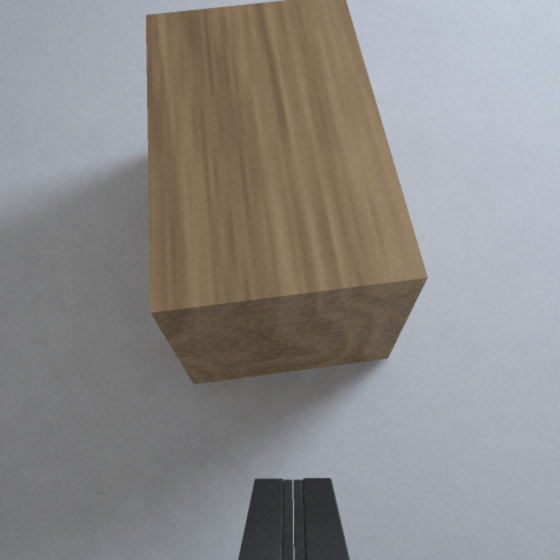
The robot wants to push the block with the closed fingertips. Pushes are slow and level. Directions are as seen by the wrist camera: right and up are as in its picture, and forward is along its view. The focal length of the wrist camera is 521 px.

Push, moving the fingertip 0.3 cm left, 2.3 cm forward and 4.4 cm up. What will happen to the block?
It slides along with almost no turn.
